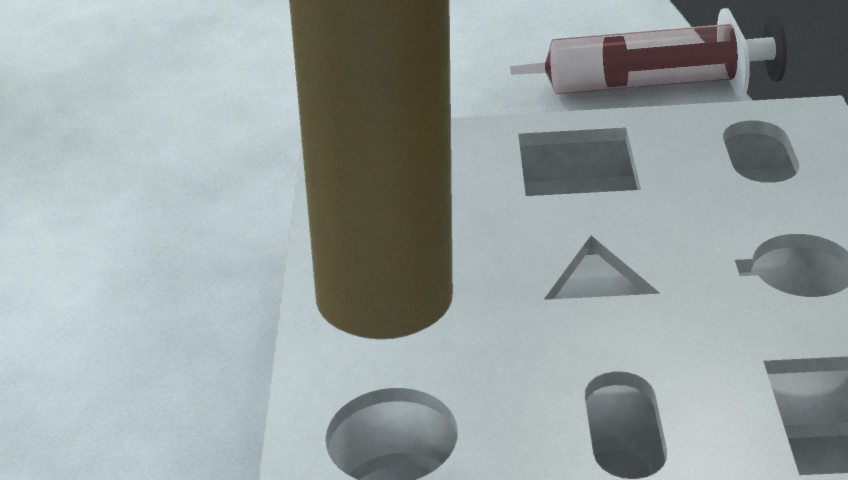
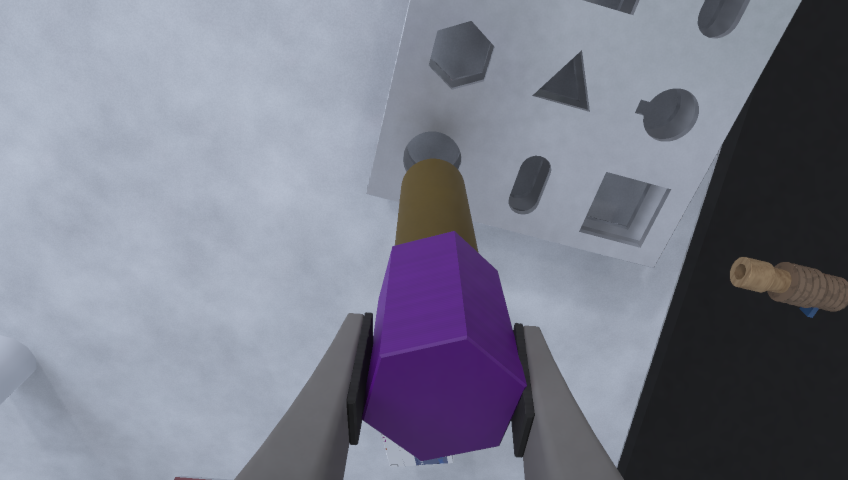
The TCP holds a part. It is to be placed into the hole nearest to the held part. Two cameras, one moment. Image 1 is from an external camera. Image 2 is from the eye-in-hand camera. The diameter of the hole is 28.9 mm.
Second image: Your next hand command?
Swing the part's back end 3° left, pivoting on its tip. Shift the part 1.6 mm left. Then guide it straight in.
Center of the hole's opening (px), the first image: (391, 434)
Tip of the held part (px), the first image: (384, 300)
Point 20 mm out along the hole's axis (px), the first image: (384, 367)
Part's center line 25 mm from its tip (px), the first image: (379, 196)
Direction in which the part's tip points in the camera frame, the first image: [0.02, 0.81, 0.58]
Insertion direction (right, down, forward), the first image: [0.06, 0.79, 0.61]
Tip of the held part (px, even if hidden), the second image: (433, 188)
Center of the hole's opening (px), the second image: (432, 160)
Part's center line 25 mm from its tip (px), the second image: (434, 211)
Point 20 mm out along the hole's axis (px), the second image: (430, 174)
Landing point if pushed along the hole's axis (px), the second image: (435, 159)
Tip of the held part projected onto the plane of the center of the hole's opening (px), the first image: (398, 431)

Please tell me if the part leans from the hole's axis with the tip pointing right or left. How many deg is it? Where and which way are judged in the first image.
3° left

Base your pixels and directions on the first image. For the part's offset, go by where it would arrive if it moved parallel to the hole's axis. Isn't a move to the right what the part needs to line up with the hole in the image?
No

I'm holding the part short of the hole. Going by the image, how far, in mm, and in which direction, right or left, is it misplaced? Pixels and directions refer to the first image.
1.6 mm, right
